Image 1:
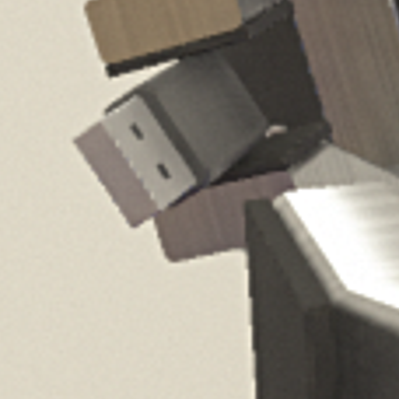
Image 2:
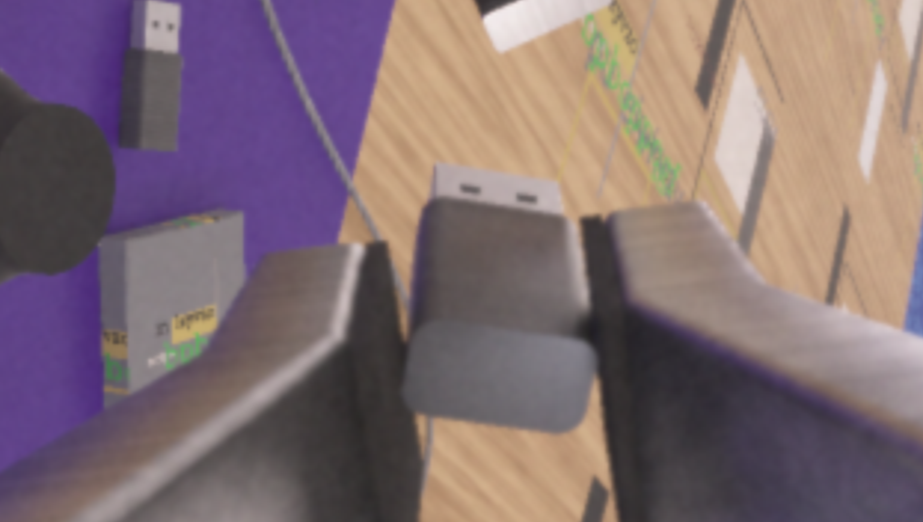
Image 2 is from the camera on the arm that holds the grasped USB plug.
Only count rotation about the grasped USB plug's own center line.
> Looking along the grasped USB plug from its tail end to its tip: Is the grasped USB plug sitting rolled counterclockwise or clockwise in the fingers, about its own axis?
clockwise

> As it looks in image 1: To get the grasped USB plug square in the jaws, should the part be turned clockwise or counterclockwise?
clockwise

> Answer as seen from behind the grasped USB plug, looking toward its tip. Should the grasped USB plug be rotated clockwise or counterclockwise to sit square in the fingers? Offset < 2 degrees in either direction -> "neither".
counterclockwise
